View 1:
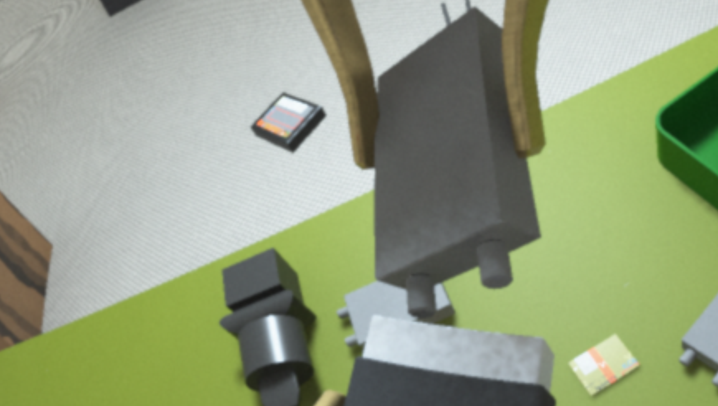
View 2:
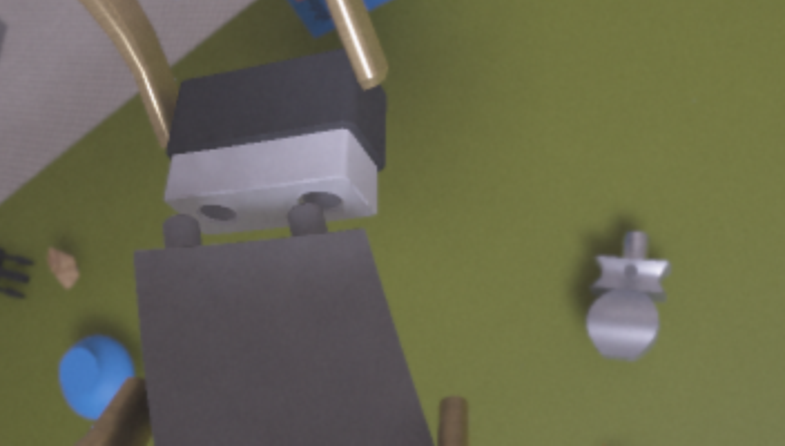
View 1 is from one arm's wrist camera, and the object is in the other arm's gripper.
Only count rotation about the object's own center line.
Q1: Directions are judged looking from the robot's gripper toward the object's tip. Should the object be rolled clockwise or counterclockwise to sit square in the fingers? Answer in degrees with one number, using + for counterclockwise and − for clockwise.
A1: +13
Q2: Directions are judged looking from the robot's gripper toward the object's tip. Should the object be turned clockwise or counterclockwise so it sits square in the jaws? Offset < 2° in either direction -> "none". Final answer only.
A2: Counterclockwise
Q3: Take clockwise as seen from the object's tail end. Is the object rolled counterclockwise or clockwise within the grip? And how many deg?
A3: Clockwise, 13°
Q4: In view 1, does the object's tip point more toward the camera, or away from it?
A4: Toward
